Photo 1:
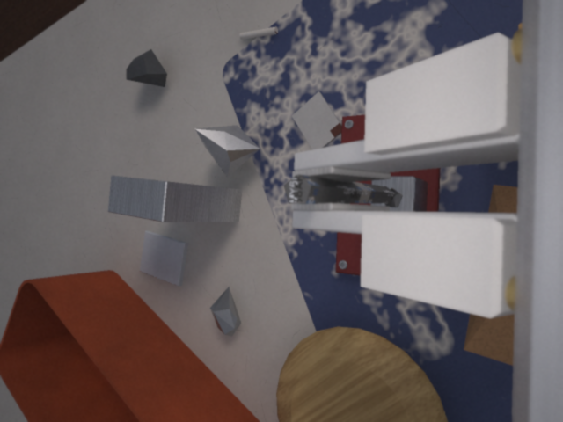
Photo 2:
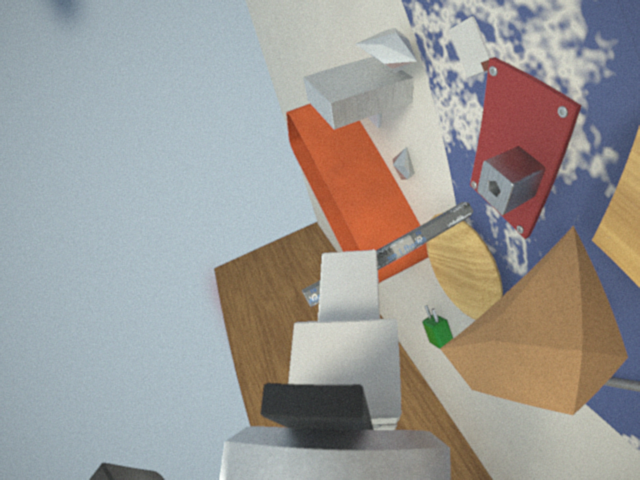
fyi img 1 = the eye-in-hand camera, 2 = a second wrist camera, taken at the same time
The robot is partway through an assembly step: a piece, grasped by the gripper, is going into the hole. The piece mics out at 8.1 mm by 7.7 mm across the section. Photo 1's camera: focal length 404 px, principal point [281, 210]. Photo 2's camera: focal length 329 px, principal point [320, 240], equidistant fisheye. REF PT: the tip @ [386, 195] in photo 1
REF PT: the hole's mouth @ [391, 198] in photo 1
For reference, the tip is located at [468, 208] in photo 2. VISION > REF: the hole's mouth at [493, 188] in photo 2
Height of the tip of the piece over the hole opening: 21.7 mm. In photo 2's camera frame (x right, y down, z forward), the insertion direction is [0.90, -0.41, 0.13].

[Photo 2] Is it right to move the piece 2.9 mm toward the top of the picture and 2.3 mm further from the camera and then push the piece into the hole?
Not yet. Tilt the piece's rear end 3° toward the top of the picture, pivoting on its tip. Then make that move, and push it straight in.
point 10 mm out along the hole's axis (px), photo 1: [385, 197]
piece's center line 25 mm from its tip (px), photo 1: [368, 194]
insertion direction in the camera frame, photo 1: [0.52, 0.02, 0.85]
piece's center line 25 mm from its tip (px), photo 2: [428, 231]
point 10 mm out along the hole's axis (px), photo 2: [480, 195]
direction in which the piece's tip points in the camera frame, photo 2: [0.88, -0.46, 0.12]
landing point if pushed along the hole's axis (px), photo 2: [498, 192]
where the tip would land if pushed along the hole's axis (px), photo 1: [399, 198]
